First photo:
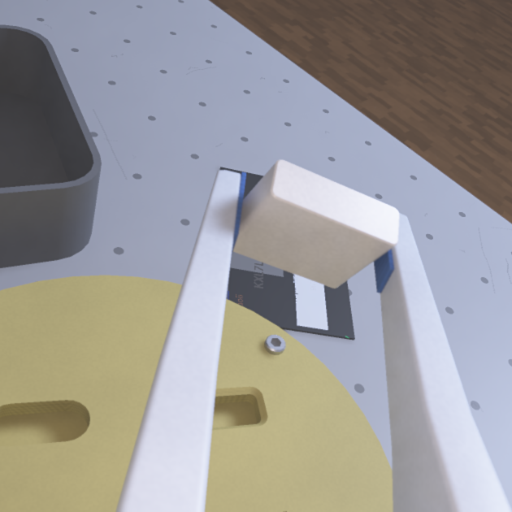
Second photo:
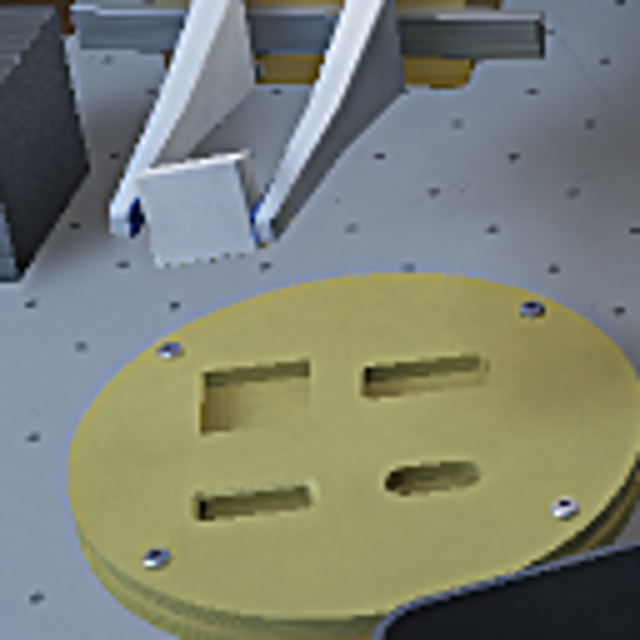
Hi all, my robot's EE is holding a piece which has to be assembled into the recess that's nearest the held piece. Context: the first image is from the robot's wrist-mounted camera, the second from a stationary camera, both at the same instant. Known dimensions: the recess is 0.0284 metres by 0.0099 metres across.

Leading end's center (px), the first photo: (284, 251)
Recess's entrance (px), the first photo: (212, 409)
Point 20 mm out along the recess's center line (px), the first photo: (228, 367)
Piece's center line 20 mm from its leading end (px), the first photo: (331, 209)
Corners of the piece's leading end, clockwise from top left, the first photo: (229, 212), (341, 255), (337, 290), (221, 248)
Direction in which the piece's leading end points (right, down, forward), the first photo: [-0.47, 0.46, 0.75]
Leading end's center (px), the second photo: (215, 255)
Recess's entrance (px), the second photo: (254, 499)
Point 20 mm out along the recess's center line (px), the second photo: (243, 436)
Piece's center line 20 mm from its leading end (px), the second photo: (194, 176)
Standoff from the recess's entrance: 70 mm
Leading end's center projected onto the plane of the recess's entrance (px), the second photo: (256, 484)
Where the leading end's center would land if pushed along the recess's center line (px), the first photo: (214, 428)
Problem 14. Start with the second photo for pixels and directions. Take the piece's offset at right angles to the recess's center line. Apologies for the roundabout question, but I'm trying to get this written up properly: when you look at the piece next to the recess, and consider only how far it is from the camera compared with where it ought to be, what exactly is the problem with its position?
It's too far from the camera
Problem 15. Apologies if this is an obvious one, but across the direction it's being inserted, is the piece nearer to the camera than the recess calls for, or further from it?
further
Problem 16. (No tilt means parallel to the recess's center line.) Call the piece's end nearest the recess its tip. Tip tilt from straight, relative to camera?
21° toward the camera.
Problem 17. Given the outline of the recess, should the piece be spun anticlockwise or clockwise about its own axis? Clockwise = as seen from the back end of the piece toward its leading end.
Anticlockwise
